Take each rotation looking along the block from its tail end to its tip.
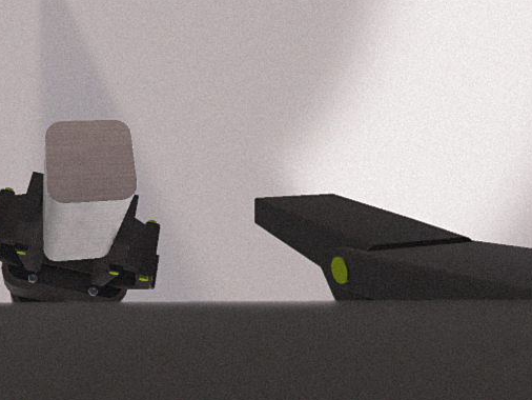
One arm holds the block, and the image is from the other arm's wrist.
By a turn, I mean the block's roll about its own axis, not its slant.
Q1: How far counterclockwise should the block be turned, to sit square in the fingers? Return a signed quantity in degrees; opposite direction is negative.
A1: 16.6
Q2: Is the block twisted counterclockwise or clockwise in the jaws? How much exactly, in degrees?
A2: clockwise, 16.6 deg
